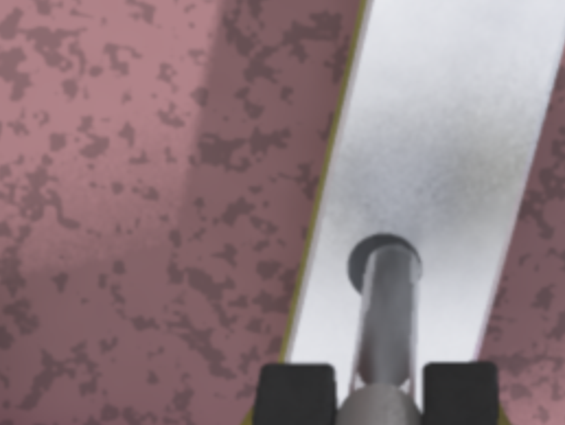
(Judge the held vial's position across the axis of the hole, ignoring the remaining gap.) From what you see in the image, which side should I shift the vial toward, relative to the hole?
The left
